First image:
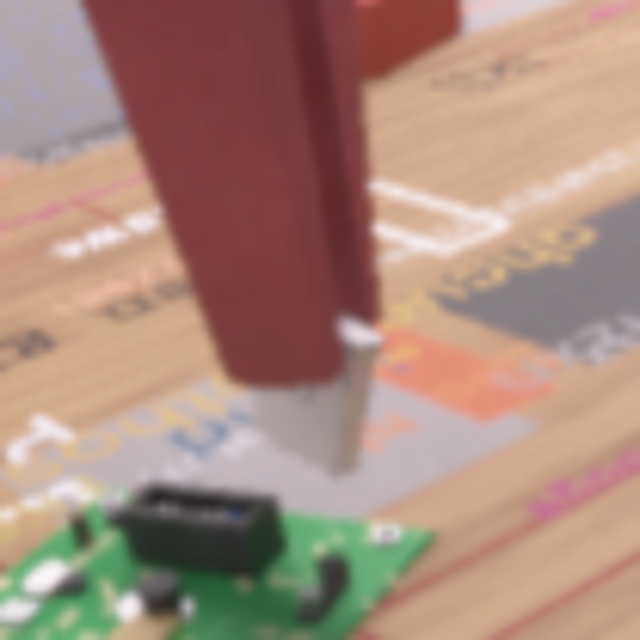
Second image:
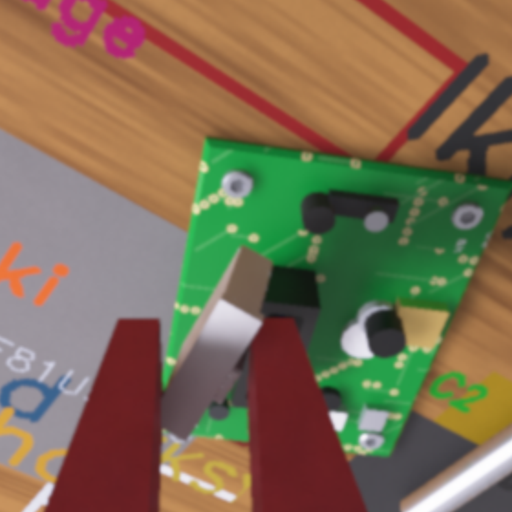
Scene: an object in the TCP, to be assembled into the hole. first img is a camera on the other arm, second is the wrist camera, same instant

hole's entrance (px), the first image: (196, 502)
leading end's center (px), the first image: (304, 452)
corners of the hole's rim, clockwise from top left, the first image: (133, 504), (153, 487), (260, 500), (240, 518)
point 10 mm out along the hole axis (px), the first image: (181, 441)
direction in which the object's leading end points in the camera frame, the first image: [-0.19, 0.86, 0.48]
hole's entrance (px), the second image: (273, 360)
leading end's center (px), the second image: (226, 304)
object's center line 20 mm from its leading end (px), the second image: (203, 371)
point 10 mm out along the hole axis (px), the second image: (277, 406)
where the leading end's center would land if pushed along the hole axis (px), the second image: (226, 284)
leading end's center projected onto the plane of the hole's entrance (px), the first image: (309, 479)
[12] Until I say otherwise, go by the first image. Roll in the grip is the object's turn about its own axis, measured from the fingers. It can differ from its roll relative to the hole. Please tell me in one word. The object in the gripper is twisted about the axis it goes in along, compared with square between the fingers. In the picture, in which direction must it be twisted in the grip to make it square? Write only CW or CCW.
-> CCW
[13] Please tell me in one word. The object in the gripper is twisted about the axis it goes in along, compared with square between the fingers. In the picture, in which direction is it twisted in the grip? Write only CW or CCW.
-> CW
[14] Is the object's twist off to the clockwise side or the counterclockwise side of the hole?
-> clockwise
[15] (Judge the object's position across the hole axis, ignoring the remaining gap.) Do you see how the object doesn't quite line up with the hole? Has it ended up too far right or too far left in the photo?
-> It's ended up too far right.
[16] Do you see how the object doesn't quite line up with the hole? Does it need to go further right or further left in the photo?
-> It needs to go further left.
